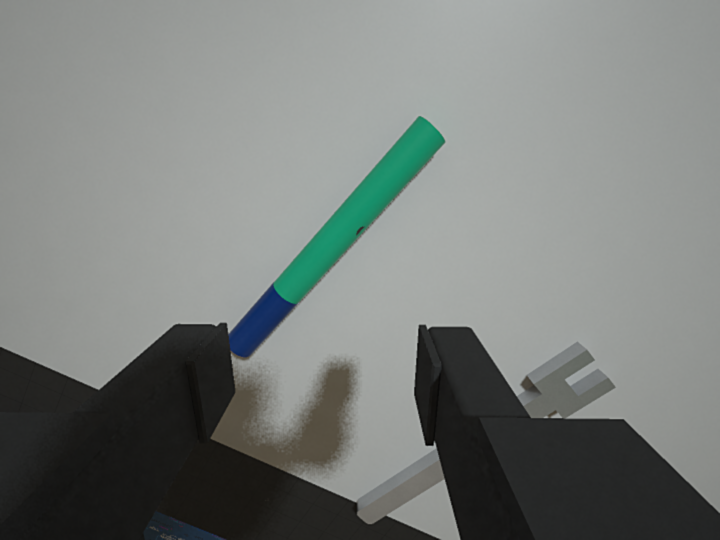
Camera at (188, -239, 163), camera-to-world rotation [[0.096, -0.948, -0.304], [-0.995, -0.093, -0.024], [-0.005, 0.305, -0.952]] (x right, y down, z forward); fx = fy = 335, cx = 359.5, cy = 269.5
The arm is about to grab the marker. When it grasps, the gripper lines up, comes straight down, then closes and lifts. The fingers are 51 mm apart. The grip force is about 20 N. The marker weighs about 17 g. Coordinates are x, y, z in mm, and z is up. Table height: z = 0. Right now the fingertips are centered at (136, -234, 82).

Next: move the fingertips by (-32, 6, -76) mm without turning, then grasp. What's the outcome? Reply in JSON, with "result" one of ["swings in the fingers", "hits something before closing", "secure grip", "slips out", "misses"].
{"result": "hits something before closing"}

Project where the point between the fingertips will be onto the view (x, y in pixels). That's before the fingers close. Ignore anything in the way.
(323, 330)

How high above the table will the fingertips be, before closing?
6 mm
